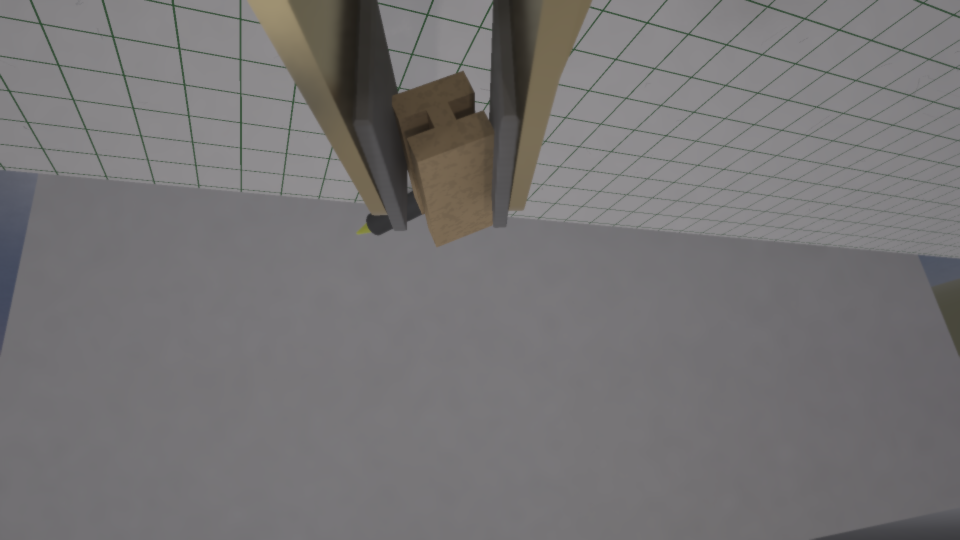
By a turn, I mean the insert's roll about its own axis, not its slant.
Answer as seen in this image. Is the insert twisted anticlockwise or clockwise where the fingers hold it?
Anticlockwise
